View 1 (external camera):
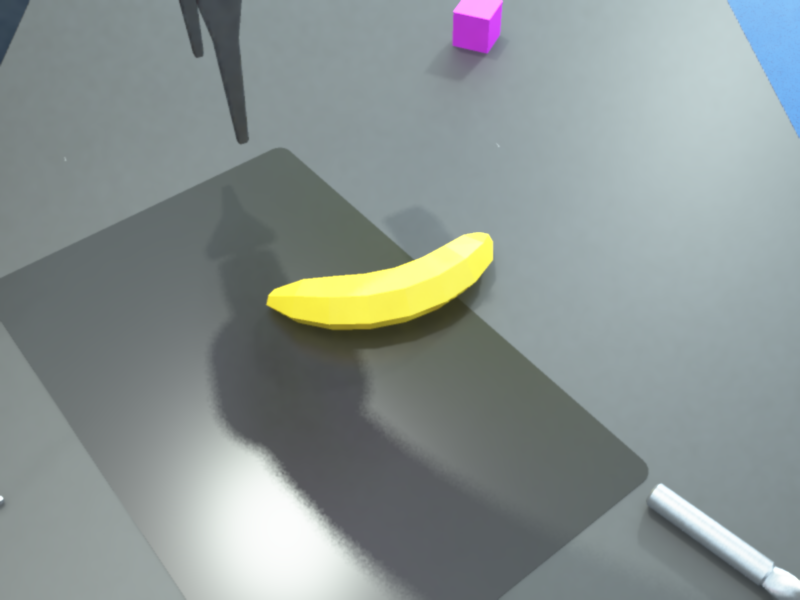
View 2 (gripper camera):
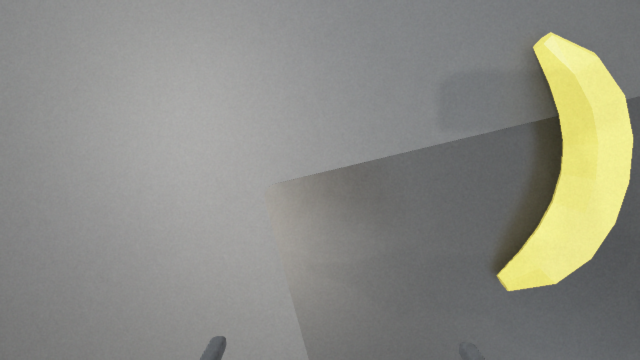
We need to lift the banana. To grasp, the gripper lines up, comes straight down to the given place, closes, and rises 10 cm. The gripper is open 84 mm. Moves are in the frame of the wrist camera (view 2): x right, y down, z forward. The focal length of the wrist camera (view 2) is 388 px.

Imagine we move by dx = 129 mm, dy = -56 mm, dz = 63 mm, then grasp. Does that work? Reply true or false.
true

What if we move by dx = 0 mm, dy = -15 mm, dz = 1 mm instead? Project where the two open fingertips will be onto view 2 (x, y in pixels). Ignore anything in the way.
(226, 299) and (458, 305)

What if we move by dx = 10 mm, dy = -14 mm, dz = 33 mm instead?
(265, 279) and (453, 284)
